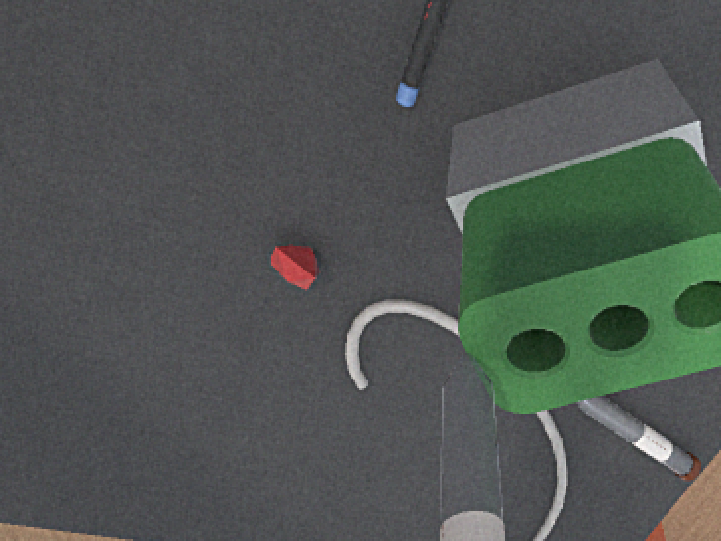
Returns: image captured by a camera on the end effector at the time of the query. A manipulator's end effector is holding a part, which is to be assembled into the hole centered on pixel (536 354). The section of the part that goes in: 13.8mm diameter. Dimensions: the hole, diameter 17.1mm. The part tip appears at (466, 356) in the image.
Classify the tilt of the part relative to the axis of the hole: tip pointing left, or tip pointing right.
left

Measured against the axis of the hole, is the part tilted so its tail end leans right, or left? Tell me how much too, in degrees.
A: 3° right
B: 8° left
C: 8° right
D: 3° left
A
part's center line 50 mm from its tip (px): (471, 514)
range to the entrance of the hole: 18.2 cm

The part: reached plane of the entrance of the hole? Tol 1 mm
yes
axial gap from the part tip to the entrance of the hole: 0 mm
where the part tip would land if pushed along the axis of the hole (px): (466, 356)
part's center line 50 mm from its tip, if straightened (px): (461, 515)
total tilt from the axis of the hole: 3°
